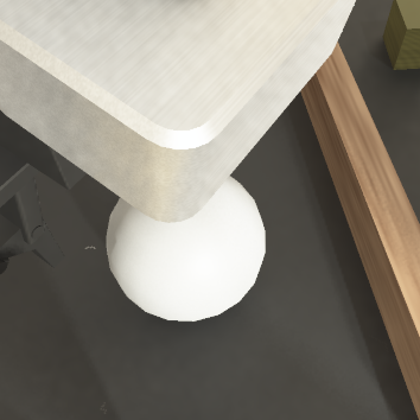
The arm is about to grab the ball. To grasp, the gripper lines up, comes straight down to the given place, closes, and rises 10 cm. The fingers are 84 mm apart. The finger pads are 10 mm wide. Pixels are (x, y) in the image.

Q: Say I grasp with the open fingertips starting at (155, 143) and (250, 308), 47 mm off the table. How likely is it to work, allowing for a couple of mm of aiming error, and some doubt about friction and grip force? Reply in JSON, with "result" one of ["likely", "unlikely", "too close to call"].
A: {"result": "too close to call"}
